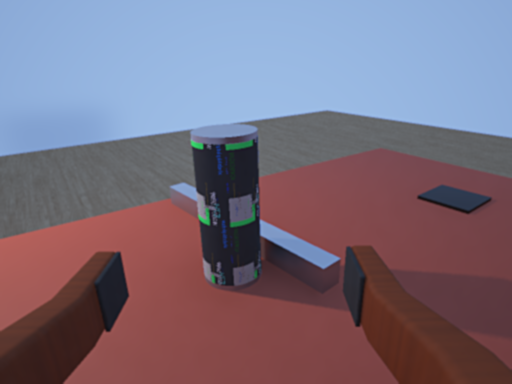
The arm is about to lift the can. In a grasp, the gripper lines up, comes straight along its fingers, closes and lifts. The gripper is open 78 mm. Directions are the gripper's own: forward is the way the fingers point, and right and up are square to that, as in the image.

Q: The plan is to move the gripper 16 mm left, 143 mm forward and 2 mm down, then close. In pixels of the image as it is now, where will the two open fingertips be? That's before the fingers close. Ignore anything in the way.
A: (172, 163) and (277, 161)

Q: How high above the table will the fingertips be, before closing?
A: 115 mm

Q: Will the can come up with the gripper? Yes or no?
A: No

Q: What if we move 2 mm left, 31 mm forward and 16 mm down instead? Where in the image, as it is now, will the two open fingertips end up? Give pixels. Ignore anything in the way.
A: (151, 264) and (321, 260)

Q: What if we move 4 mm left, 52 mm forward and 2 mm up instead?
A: (154, 209) and (312, 205)

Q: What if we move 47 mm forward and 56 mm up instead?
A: (142, 97) and (326, 92)

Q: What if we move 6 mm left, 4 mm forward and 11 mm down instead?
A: (117, 292) and (322, 288)
